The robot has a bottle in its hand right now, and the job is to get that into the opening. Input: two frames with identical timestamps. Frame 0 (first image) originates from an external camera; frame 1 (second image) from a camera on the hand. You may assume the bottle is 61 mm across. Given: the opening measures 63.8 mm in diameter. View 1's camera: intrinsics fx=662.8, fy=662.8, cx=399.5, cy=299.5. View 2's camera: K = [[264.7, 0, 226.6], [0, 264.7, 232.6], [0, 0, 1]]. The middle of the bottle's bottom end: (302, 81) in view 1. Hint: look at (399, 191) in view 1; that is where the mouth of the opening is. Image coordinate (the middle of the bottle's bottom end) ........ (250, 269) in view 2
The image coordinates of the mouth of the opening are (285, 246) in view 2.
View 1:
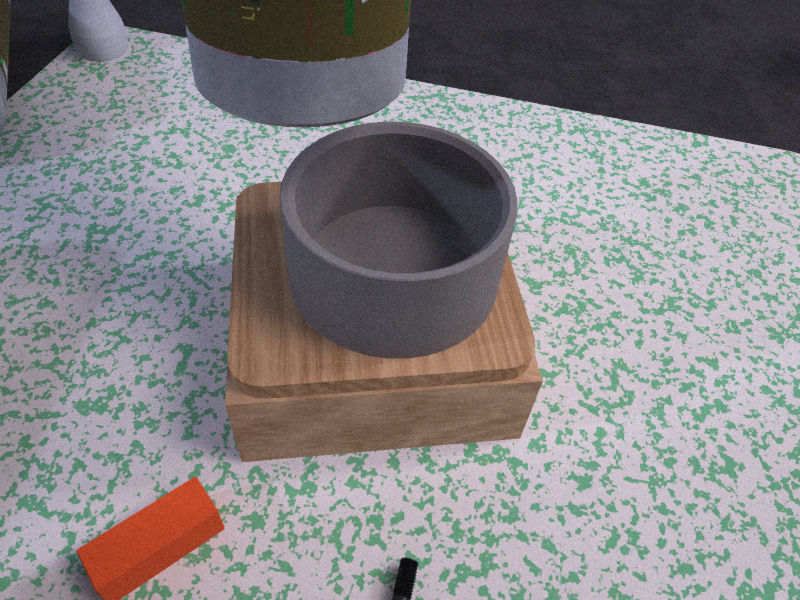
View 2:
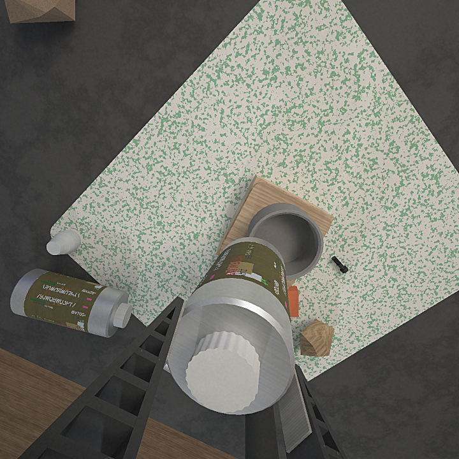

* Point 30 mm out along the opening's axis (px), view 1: (405, 106)
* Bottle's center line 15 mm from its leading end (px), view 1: (299, 29)
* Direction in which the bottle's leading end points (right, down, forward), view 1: [-0.06, 0.74, 0.67]
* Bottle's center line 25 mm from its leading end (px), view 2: (247, 279)
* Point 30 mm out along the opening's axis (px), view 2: (290, 258)
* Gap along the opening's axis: 23.7 mm
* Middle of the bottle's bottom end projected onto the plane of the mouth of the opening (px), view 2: (250, 259)
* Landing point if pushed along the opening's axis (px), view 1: (306, 146)
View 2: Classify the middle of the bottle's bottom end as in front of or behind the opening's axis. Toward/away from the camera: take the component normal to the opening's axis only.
Behind
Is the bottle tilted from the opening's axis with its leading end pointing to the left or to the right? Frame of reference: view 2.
Right
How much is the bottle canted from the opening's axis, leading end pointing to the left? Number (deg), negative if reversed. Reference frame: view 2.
-5
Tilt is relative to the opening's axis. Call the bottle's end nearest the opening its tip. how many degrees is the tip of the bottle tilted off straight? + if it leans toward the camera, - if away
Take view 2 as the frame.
-6°
